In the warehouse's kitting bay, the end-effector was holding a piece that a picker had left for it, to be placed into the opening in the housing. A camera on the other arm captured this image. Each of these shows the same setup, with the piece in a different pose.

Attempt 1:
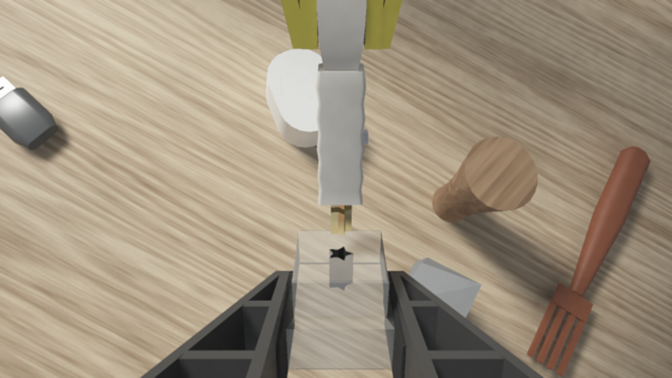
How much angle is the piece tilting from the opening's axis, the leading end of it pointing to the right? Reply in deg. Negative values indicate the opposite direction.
0

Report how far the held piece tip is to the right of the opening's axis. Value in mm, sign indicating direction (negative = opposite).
0

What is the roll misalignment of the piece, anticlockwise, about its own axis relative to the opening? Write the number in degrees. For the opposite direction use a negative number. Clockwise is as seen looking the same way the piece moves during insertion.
0

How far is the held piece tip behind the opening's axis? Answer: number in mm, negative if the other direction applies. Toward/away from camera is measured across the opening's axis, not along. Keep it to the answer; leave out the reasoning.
0
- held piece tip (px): [340, 230]
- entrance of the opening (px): [340, 253]
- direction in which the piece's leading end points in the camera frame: [0.00, 0.88, 0.47]

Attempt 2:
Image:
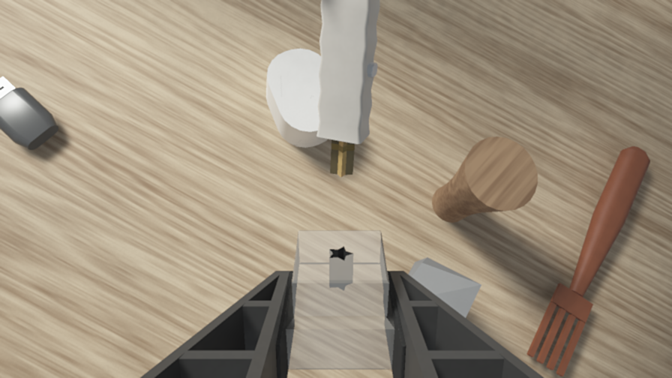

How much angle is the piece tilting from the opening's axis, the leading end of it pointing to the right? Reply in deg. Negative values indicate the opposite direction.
-3

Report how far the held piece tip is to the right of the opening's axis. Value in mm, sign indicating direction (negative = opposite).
0

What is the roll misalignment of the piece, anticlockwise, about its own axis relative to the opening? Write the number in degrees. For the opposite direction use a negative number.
-21

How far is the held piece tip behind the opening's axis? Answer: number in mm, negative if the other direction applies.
+1
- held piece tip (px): [341, 172]
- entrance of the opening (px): [340, 253]
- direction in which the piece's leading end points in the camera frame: [-0.04, 0.89, 0.45]

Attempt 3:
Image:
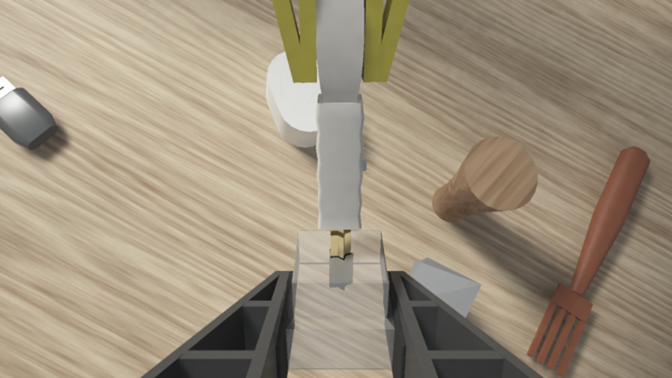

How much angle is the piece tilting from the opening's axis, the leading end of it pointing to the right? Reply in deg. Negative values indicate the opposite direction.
0

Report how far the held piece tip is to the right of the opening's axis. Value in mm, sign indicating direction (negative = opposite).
0

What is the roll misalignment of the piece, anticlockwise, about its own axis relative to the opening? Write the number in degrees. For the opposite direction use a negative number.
0

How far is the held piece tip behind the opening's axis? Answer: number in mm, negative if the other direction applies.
0
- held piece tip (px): [339, 252]
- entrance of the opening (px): [340, 253]
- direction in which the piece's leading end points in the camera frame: [0.00, 0.88, 0.47]

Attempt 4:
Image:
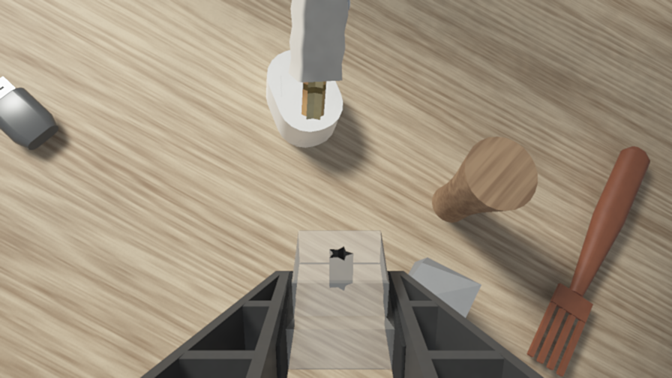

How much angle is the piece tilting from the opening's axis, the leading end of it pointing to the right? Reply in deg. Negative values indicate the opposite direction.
-5

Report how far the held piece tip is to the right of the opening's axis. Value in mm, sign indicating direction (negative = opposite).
-5

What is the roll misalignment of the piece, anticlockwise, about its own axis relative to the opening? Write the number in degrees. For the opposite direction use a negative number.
+23

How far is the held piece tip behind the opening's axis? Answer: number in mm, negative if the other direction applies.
+5
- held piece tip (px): [312, 116]
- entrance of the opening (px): [340, 253]
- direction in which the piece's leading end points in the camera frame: [-0.08, 0.87, 0.48]

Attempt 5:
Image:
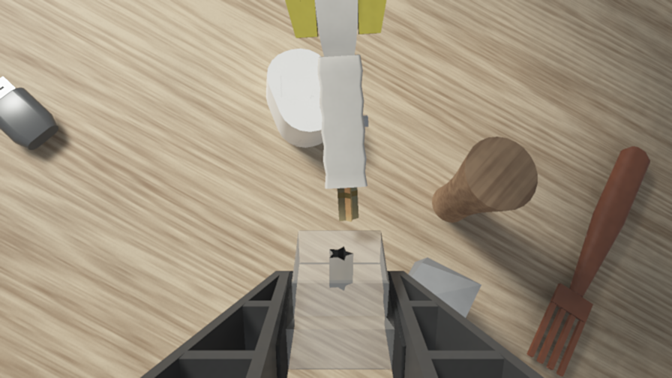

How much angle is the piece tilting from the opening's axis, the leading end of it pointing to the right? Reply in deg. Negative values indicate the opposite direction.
+3

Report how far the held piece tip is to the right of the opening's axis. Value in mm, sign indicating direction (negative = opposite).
+2

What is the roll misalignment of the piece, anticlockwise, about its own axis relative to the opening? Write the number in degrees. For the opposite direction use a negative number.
0

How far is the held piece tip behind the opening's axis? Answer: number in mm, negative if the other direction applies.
+4
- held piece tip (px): [347, 218]
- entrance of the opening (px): [340, 253]
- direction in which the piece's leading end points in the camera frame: [0.06, 0.96, 0.28]

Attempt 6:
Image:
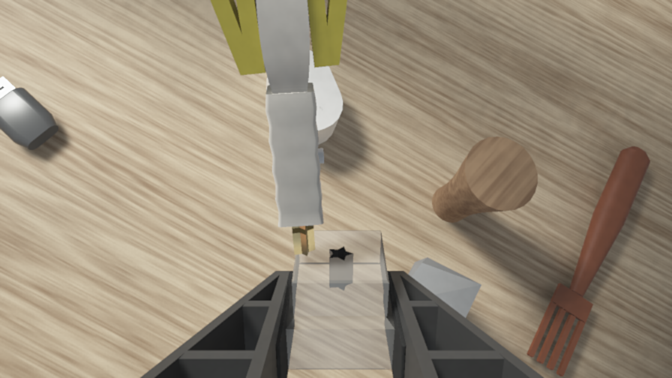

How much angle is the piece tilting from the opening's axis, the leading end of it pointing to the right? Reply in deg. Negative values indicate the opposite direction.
+2

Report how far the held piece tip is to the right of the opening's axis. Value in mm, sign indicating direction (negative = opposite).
-7

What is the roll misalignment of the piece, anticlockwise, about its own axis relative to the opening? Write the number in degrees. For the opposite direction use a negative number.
+4

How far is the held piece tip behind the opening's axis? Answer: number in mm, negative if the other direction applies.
-3
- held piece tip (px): [303, 250]
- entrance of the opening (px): [340, 253]
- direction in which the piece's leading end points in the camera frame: [0.04, 0.88, 0.47]
